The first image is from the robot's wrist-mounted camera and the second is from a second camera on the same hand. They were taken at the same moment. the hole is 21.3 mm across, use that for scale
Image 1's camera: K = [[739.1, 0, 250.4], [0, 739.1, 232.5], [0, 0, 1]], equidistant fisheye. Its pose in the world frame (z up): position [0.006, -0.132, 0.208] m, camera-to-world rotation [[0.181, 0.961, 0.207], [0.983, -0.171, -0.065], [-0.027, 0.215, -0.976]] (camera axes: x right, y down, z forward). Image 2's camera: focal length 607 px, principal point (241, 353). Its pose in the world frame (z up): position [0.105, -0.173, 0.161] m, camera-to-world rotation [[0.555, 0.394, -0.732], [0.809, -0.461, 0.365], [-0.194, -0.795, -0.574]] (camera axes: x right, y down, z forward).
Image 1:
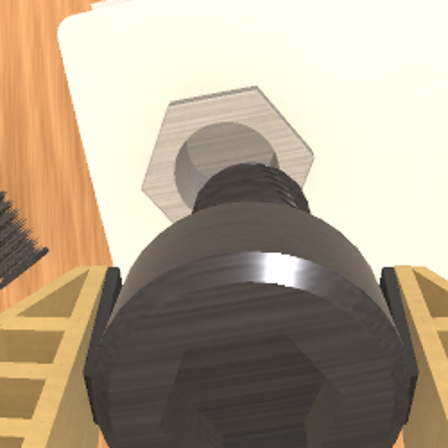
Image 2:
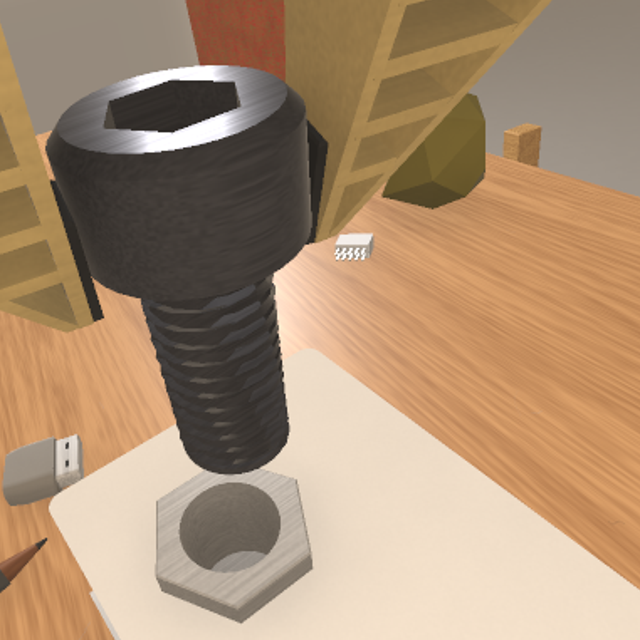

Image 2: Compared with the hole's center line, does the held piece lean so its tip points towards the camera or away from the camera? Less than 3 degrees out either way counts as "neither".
neither

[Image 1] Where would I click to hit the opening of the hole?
(226, 173)

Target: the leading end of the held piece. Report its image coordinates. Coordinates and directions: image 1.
(250, 217)

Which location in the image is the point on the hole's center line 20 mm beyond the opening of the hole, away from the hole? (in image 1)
(222, 203)

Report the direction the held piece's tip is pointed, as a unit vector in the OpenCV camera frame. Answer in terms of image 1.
[0.00, -0.33, 0.94]

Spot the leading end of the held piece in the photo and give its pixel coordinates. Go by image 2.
(235, 433)

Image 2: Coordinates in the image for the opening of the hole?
(229, 524)

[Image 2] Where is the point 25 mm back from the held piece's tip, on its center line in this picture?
(214, 326)

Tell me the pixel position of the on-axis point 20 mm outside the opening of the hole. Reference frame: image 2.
(215, 465)

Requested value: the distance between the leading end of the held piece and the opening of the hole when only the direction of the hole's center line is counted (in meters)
0.0266

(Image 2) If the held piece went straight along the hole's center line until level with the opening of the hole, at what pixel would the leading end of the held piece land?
(251, 515)

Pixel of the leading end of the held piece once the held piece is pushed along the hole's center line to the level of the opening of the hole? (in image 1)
(251, 175)

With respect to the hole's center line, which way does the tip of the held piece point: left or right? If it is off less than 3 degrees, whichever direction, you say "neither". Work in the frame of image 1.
neither
